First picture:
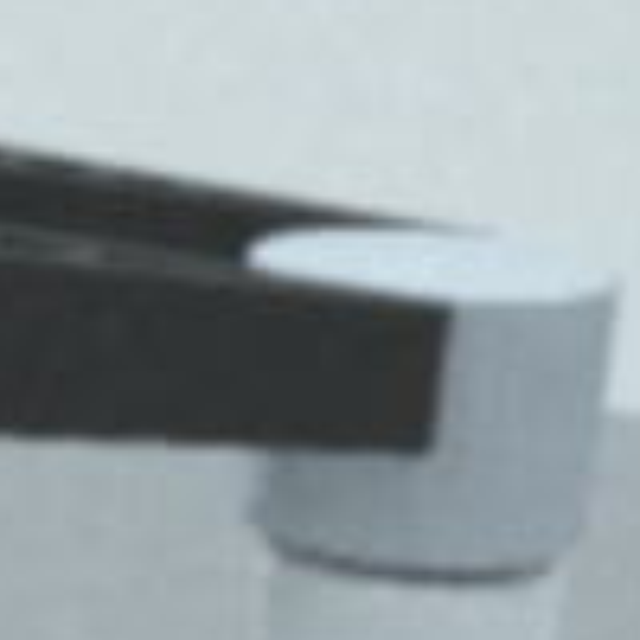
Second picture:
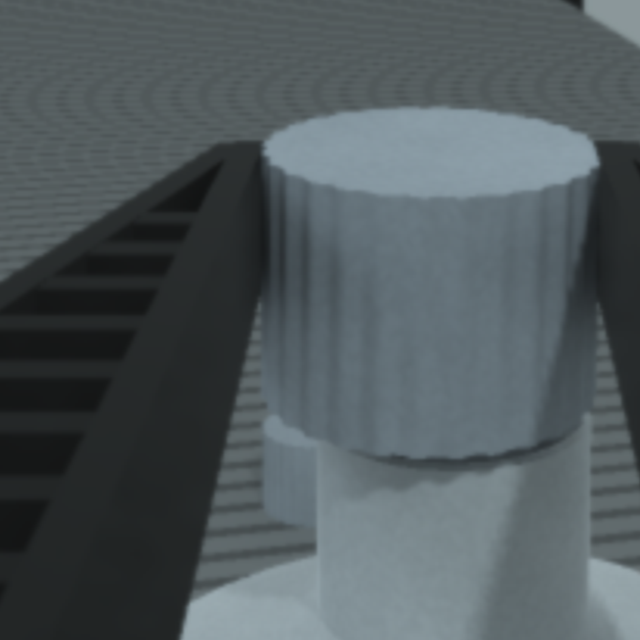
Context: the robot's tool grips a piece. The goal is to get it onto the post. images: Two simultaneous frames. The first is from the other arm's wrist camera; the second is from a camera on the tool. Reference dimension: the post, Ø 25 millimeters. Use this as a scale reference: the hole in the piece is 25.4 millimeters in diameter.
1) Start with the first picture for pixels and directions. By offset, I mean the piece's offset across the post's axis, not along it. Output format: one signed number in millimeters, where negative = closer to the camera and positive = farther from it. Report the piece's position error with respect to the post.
2.4
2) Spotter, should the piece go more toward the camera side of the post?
Yes
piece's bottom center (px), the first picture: x=405, y=514
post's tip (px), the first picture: x=410, y=547
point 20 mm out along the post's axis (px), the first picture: x=437, y=319
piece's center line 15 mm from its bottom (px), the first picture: x=424, y=346
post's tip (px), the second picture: x=453, y=407
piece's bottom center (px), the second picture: x=428, y=388
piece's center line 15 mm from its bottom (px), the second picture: x=431, y=227
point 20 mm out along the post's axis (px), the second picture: x=453, y=193
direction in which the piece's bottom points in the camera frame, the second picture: [-0.02, 0.99, 0.15]
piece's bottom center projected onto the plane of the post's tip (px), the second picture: x=428, y=412
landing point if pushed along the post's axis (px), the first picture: x=402, y=538
